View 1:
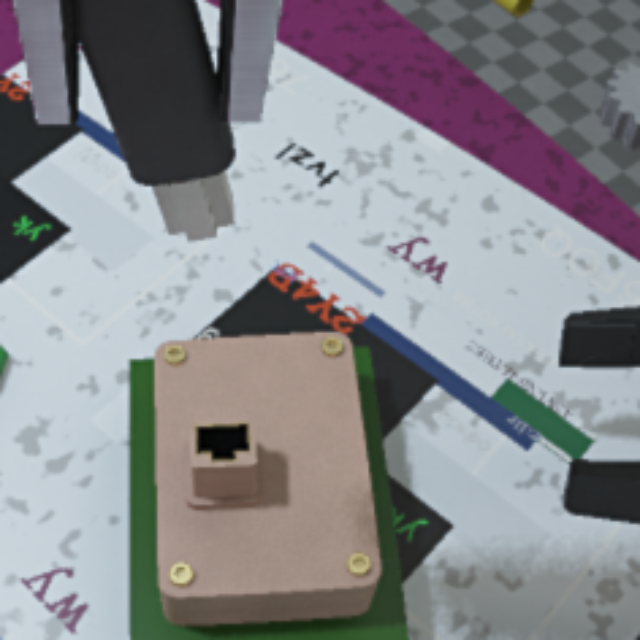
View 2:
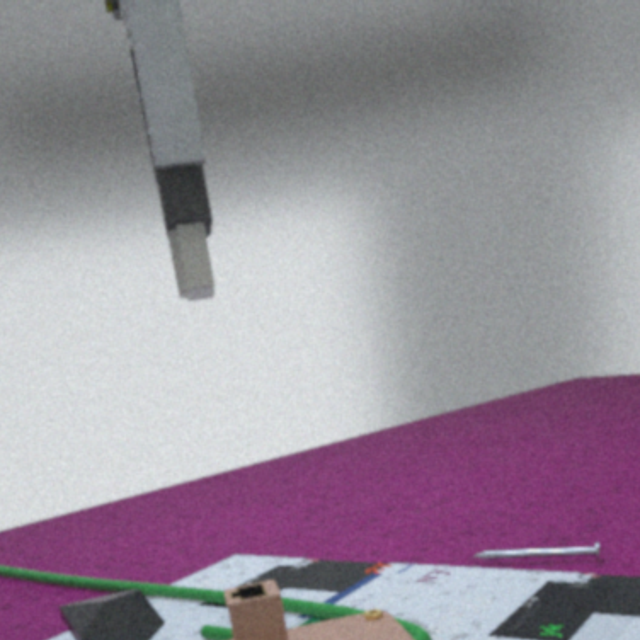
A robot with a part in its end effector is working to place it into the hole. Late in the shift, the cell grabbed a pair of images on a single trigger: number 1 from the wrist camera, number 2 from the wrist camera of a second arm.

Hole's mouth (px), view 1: (222,438)
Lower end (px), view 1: (201,216)
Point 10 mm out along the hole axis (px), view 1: (222,417)
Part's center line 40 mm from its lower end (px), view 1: (145,42)
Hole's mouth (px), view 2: (251,591)
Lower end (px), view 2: (201,294)
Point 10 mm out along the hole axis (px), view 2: (245,557)
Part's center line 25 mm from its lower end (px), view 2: (181,188)
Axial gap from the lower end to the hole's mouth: 78 mm
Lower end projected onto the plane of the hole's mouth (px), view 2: (255,588)
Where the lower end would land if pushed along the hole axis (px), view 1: (211,434)
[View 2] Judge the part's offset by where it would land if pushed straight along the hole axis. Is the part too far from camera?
Yes
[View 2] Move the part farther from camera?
No
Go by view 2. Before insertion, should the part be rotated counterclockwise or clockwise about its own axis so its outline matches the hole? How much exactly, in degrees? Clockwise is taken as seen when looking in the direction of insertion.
0°
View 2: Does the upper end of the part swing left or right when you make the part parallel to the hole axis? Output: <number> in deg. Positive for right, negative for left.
0
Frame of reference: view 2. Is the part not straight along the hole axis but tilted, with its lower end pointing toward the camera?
Yes
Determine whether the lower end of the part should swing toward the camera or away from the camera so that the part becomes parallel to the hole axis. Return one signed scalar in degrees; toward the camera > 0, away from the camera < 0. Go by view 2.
-10
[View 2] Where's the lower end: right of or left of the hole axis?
Right
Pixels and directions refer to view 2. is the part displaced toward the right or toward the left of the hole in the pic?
toward the right
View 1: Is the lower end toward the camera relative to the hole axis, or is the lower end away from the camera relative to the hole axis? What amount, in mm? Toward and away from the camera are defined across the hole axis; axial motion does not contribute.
Away, 1 mm
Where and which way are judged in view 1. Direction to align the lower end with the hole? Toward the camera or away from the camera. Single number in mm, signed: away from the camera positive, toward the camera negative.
-1
